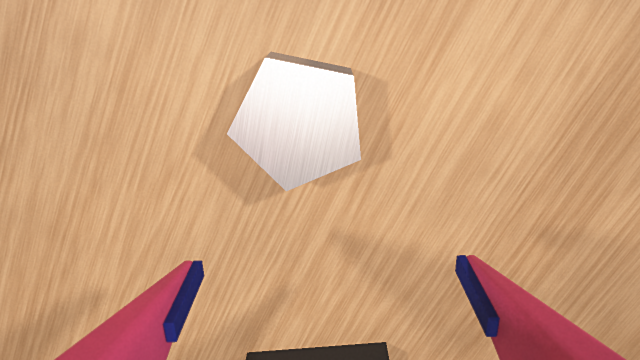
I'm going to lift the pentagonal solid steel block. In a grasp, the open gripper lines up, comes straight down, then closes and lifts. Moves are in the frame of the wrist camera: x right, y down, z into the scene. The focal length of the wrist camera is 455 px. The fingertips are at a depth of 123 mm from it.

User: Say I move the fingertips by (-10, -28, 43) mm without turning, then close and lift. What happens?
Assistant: It slips out as the fingers close.
